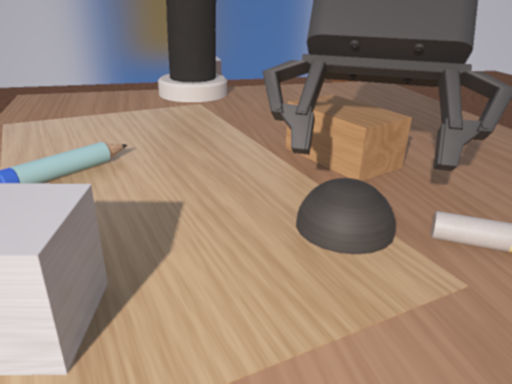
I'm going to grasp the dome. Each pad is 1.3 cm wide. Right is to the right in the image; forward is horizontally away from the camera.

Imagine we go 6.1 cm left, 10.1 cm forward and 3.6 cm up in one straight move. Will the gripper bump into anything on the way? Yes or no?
No
